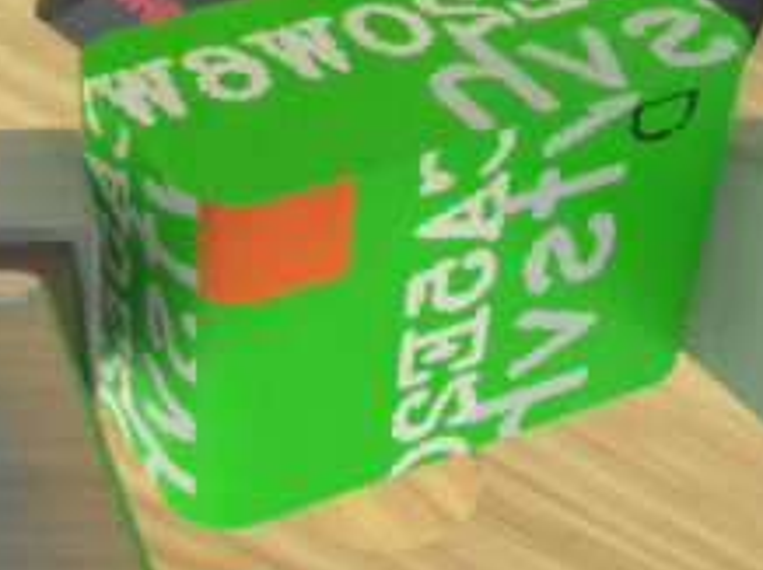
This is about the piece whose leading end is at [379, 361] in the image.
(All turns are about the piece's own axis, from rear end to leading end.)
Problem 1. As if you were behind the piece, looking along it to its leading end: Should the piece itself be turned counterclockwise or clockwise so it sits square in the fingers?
clockwise
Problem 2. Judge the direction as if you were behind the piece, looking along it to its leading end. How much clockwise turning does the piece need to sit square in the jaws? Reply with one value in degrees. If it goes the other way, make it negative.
21.6
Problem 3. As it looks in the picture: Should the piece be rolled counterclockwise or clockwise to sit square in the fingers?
clockwise
